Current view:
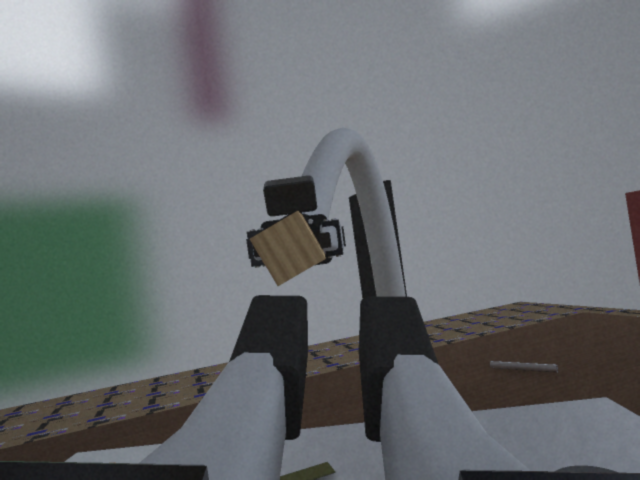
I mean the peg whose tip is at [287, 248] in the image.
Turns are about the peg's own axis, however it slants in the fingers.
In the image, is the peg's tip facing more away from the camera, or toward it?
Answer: Toward

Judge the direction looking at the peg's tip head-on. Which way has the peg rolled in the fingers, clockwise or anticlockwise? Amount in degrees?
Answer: Anticlockwise, 23°

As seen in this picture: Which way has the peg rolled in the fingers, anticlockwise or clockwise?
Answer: Anticlockwise

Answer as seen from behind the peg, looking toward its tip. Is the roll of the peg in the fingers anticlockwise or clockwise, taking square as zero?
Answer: Clockwise
